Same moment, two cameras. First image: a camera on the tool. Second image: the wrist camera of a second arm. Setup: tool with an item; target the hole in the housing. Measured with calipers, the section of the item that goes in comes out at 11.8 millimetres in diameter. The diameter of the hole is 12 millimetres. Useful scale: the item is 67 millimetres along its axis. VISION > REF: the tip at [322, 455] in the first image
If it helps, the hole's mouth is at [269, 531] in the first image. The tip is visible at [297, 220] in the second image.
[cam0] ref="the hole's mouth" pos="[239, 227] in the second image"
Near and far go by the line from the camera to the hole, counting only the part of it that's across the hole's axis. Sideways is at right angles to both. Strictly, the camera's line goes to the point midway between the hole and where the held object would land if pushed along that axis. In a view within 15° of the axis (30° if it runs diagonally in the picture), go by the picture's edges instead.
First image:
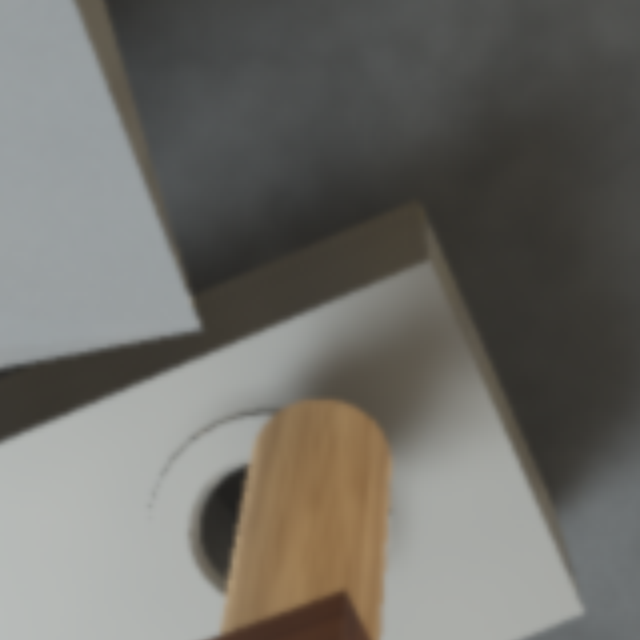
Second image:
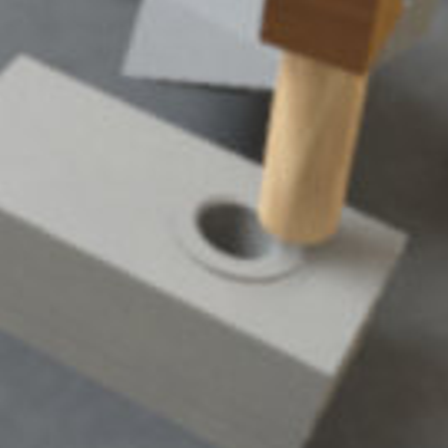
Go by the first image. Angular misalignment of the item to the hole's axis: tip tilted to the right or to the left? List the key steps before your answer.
Tip at [322, 455]
20 mm back along its center line: [307, 575]
If it were straight, that would be at [322, 536]
The difference has a component of 13.8 px to the left
At about 13.08 px/mm, that's 13.8 / 13.08 = 1.1 mm
Its tail end leans asin(1.1 / 20) = 3° that way, so its tip points to the right
So: right

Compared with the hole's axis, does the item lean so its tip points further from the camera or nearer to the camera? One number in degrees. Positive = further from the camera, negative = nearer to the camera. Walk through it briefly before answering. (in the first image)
If it were straight, the item would be seen about 18° from end-on
It's seen about 27° from end-on
Its tail end leans 27 - 18 = 9° further from the camera, so its tip points nearer to the camera
So: -9

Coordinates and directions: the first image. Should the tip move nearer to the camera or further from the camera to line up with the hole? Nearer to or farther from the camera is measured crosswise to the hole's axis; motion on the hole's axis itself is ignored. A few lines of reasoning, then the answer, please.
The first image: tip at [322, 455], hole at [269, 531]
The second image: tip at [297, 220], hole at [239, 227]
Let g be the gap along the axis, d the offset away from the first image's camera, and s the offset to the right in the first image
s ≈ 4.3 mm
In the first image it looks -6.4 mm out along the axis: 0.33 g + 0.94 d - 0.03 s = -6.4
In the second image it looks 3.9 mm out along the axis: 0.74 g - 0.56 d - 0.38 s = 3.9
Solving: g = 1.9 mm, d = -7.3 mm
So: further
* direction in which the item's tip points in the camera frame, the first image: [0.04, -0.29, 0.96]
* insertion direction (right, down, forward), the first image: [-0.02, -0.14, 0.99]
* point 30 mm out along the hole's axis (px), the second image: [292, 76]
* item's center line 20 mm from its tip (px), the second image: [313, 126]
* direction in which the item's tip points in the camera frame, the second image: [0.05, 0.74, 0.67]
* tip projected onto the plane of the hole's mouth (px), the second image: [294, 229]
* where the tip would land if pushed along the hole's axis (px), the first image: [322, 448]
